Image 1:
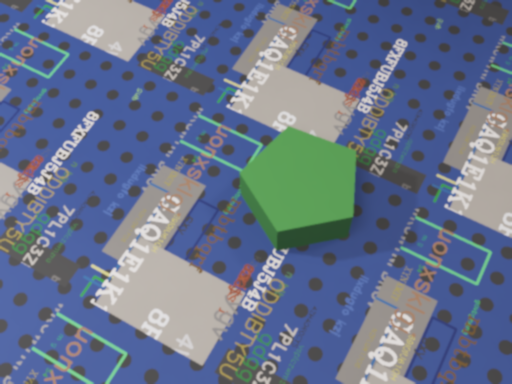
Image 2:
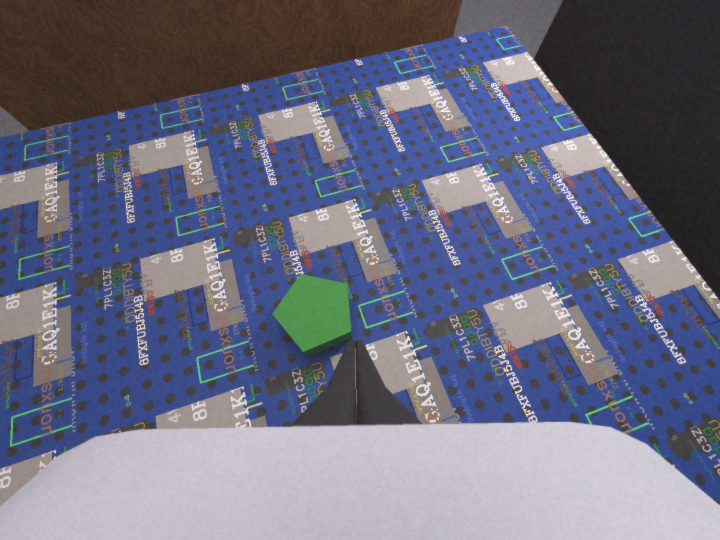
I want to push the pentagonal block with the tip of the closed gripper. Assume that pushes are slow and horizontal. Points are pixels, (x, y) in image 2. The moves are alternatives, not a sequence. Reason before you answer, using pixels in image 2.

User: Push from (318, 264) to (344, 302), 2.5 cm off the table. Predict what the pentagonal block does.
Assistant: Center of mass: (316, 314)
Looking along the push, its line passes 2.8 cm left of the center of mass.
Pushing on the left turns it clockwise.
Answer: It slides, and turns clockwise by about 35° (seen from above).

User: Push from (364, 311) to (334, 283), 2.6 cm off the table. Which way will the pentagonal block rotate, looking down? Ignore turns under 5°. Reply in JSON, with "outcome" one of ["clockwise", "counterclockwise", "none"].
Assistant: Center of mass: (316, 314)
Looking along the push, its line passes 3.3 cm right of the center of mass.
Pushing on the right turns it counterclockwise.
Answer: {"outcome": "counterclockwise"}

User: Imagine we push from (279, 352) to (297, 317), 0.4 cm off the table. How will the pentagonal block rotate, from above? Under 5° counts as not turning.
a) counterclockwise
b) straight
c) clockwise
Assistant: Center of mass: (316, 314)
Looking along the push, its line passes 1.9 cm left of the center of mass.
Pushing on the left turns it clockwise.
Answer: c

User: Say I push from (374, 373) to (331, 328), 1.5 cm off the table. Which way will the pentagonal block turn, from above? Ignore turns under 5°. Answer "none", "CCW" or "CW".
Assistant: Center of mass: (316, 314)
The line of the push goes through the center of mass.
That leaves almost no lever to turn it.
Answer: none

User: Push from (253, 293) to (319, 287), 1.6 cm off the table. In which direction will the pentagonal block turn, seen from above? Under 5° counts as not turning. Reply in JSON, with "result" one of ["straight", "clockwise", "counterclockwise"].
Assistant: Center of mass: (316, 314)
Looking along the push, its line passes 2.8 cm left of the center of mass.
Pushing on the left turns it clockwise.
Answer: {"result": "clockwise"}

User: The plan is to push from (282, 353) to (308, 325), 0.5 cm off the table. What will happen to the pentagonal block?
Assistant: Center of mass: (316, 314)
Looking along the push, its line passes 0.1 cm left of the center of mass.
That leaves almost no lever to turn it.
Answer: It slides along with almost no turn.
